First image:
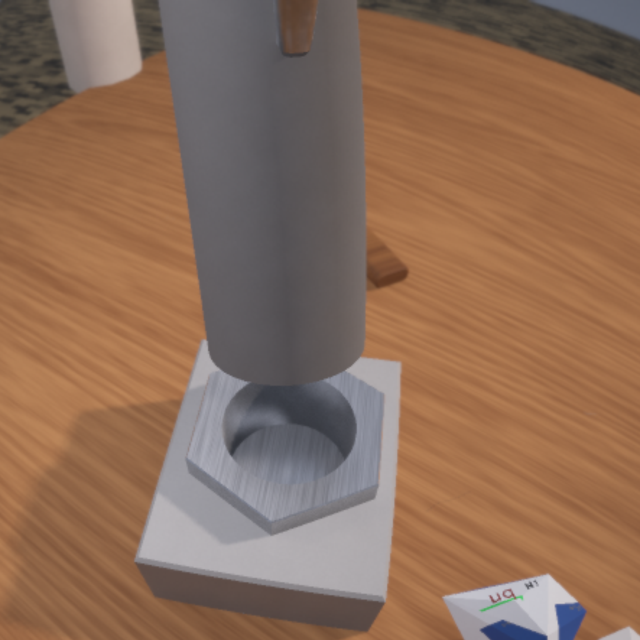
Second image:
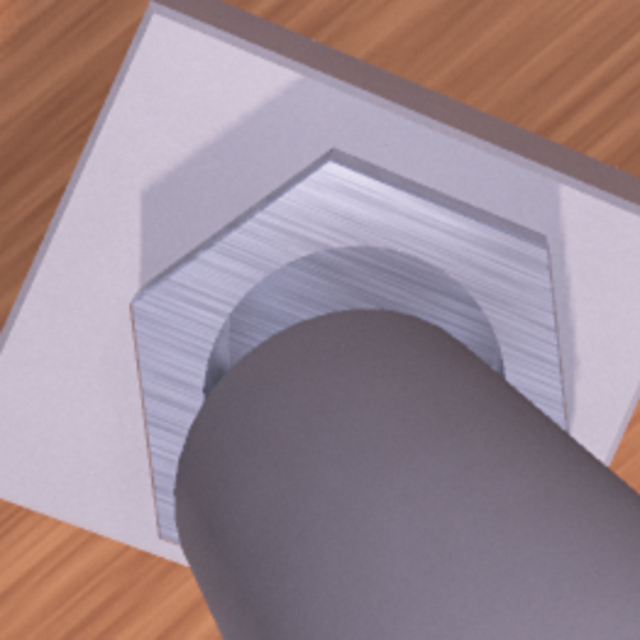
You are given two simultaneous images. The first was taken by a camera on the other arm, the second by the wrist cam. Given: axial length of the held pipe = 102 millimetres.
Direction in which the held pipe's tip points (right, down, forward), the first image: [0.12, 0.79, 0.60]
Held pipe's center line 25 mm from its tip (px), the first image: (279, 240)
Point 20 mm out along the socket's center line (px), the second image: (348, 443)
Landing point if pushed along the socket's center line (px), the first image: (285, 423)
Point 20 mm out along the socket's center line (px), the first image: (290, 379)
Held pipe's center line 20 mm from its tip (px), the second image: (401, 544)
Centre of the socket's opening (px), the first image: (289, 424)
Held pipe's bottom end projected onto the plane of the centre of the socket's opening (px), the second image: (361, 384)
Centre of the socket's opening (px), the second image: (356, 392)
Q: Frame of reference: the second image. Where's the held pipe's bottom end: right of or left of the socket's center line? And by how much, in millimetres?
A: Right, 0.5 mm
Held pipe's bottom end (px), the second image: (348, 475)
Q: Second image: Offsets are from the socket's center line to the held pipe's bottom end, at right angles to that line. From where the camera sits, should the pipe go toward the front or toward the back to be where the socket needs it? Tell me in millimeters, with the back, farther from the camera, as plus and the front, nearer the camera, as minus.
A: +1.1 mm
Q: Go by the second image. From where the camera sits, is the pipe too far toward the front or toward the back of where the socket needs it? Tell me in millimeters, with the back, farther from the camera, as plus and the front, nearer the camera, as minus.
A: -1.1 mm
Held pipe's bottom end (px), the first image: (286, 341)
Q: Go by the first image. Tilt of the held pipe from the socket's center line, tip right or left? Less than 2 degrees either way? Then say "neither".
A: Right
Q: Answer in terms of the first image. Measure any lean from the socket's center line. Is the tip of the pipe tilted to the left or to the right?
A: The tip is tilted to the right.
